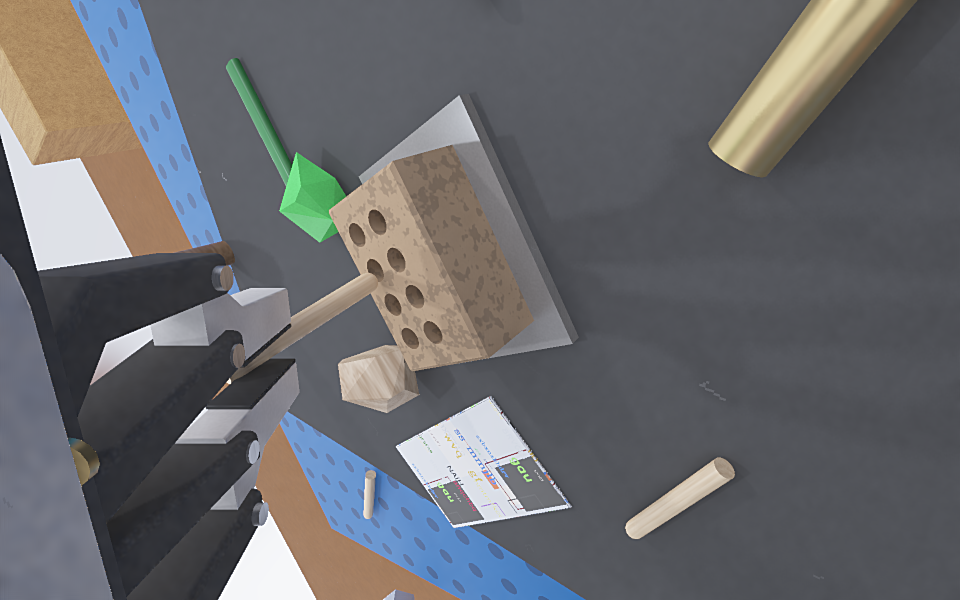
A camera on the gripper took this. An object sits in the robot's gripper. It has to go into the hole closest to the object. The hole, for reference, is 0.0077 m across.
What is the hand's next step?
Swing the object's rear end 5° toward the top of the picture, pivoting on its leading end. Move the object 2 mm toward the top of the picture. Then guide it straight in.

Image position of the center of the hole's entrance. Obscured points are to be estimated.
(375, 270)

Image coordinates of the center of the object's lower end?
(375, 278)

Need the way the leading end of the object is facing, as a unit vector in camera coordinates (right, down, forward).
[0.58, -0.49, 0.65]

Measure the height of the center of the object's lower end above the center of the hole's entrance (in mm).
1

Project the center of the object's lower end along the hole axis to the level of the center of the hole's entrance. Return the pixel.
(378, 276)

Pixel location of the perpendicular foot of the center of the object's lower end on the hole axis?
(371, 272)
